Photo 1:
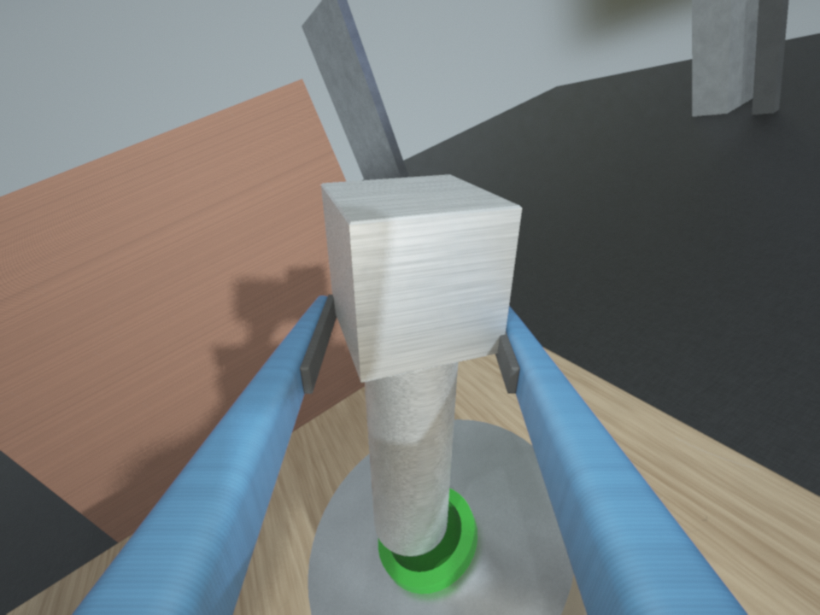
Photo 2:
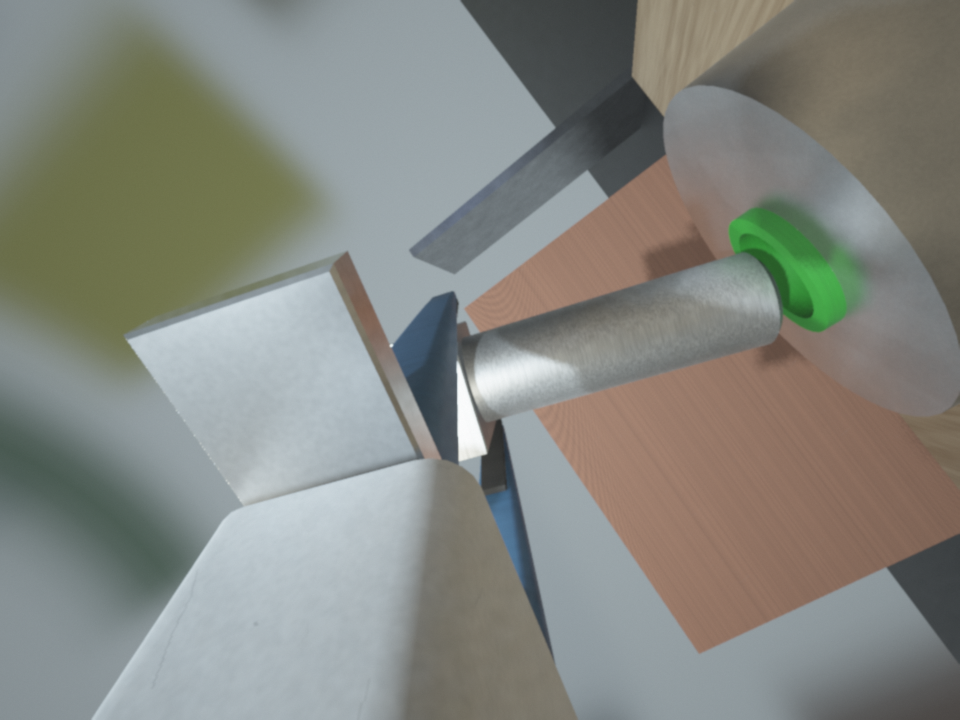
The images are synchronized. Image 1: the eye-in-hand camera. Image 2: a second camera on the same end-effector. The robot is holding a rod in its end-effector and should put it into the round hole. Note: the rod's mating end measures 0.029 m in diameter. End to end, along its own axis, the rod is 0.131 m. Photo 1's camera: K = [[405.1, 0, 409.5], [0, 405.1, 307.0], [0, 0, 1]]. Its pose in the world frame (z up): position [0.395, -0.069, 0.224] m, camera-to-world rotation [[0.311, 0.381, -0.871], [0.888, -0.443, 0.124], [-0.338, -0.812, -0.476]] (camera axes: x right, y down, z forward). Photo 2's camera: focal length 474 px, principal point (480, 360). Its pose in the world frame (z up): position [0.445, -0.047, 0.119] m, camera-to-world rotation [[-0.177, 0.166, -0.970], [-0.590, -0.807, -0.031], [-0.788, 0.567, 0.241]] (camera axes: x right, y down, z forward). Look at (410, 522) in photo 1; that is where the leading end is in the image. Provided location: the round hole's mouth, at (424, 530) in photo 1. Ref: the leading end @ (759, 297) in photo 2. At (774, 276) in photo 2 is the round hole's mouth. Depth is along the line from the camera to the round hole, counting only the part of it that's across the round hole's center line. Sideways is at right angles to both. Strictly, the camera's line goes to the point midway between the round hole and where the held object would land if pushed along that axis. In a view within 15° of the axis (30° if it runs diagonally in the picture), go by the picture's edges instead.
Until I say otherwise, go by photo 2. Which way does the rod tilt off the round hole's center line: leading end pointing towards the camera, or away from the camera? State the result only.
away

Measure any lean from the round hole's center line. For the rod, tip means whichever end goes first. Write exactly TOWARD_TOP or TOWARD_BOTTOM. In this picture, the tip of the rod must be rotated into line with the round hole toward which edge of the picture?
TOWARD_TOP

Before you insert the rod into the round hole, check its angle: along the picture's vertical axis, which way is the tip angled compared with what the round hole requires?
Down

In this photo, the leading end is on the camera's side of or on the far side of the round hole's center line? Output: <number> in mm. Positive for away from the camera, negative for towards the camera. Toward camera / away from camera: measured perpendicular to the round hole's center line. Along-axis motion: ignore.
3.1

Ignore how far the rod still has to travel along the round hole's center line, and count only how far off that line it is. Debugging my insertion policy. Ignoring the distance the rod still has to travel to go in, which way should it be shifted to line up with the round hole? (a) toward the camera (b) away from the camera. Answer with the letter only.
a
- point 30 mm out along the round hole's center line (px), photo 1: (398, 486)
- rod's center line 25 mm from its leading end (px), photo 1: (410, 480)
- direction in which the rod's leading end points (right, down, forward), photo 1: [0.00, 0.88, 0.48]
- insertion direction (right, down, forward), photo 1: [0.34, 0.81, 0.48]
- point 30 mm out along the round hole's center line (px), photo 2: (683, 334)
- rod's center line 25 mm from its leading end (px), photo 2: (676, 321)
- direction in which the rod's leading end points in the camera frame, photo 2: [0.95, -0.28, -0.14]
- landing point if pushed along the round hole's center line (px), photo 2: (777, 285)
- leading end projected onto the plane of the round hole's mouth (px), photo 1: (415, 530)
